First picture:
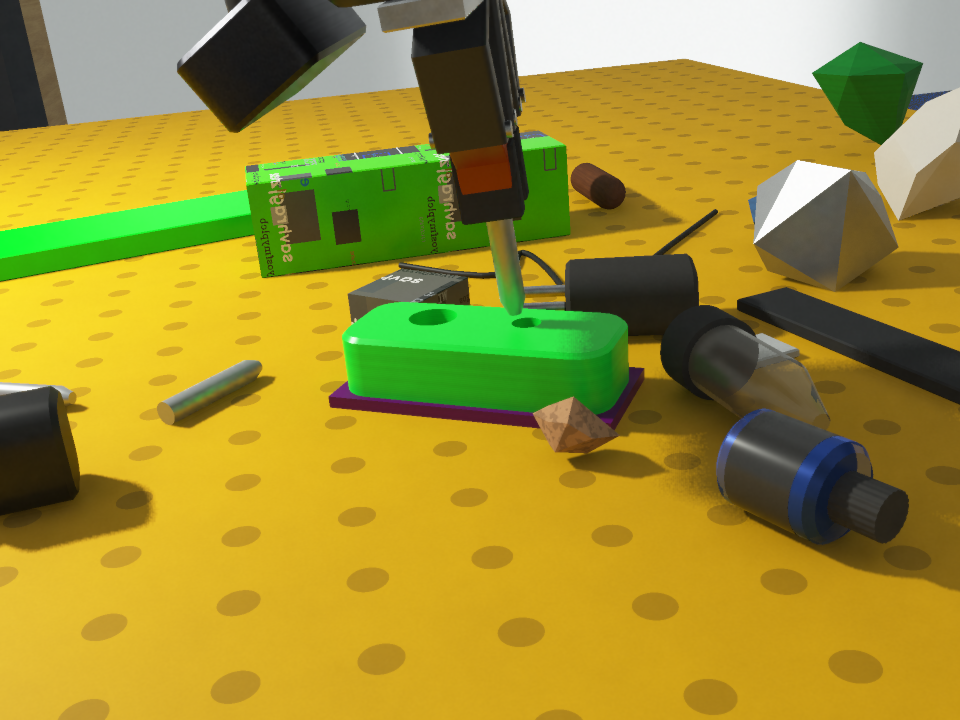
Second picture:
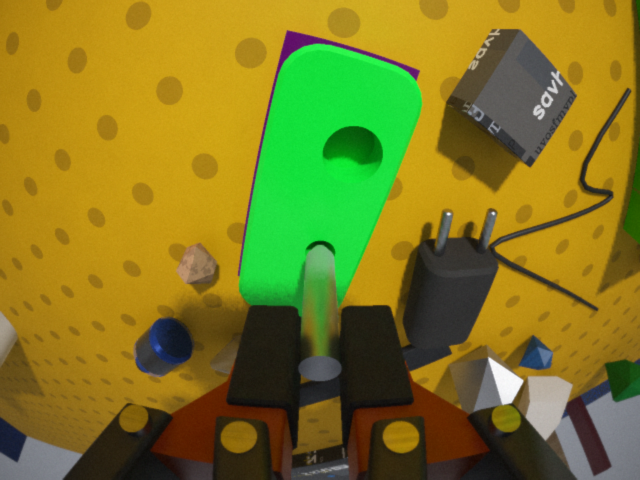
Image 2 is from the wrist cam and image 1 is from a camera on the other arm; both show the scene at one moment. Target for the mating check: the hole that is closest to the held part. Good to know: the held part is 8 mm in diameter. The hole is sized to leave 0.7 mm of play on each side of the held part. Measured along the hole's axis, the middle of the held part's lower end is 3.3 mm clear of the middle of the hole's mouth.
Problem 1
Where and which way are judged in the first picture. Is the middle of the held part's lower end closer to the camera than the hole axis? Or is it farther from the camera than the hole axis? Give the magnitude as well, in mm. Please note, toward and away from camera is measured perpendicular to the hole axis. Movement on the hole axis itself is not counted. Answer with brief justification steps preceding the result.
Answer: The first picture: tip at [515, 313], hole at [526, 322]
The second picture: tip at [320, 250], hole at [320, 253]
Let g be the gap along the axis, d the offset away from the first picture's camera, and s the offset to the right in the first picture
s ≈ -3.3 mm
In the first picture it looks 3.2 mm out along the axis: 0.94 g + 0.34 d = 3.2
In the second picture it looks 0.0 mm across the axis (right is positive): 1.0 d + 0.05 s = 0.0
Solving: g = 3.3 mm, d = 0.2 mm
=> farther, 0.2 mm

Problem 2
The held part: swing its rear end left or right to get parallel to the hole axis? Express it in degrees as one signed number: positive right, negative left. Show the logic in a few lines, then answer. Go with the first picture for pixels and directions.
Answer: Tip at [515, 313]
20 mm back along its center line: [504, 253]
If it were straight, that would be at [510, 251]
The difference has a component of 6.1 px left
At about 3.27 px/mm, that's 6.1 / 3.27 = 1.9 mm
Its rear end leans asin(1.9 / 20) = 5° that way, so its tip points right
=> 5

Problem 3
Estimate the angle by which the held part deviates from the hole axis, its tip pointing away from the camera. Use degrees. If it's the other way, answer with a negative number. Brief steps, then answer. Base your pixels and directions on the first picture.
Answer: If it were straight, the held part would be seen about 70° from end-on
It's seen about 69° from end-on
Its rear end leans 70 - 69 = 1° closer to the camera, so its tip points farther from the camera
=> 1
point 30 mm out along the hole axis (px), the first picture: [520, 230]
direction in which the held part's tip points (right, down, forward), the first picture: [0.17, 0.90, 0.40]
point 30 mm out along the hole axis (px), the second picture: [324, 329]
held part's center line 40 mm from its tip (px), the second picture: [320, 359]
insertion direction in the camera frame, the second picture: [-0.04, -0.56, 0.82]
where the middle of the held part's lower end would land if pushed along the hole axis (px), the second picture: [319, 244]
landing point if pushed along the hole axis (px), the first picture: [515, 323]
